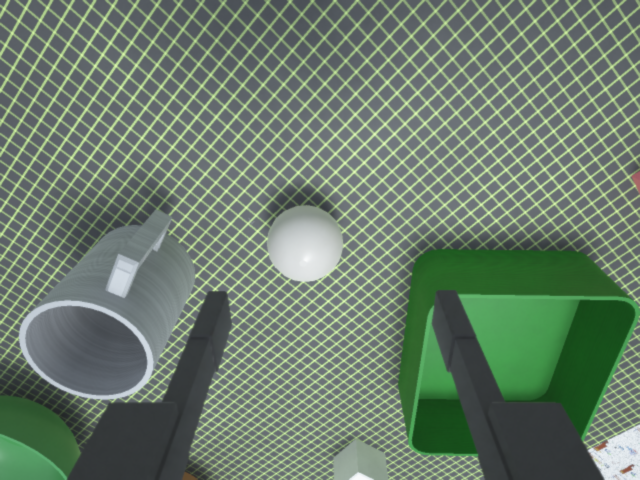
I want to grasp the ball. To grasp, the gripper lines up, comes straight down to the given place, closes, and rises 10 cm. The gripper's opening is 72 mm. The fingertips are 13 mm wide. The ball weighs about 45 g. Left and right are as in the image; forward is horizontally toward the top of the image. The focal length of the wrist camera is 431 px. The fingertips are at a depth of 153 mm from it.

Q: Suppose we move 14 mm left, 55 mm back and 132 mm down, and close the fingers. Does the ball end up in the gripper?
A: Yes
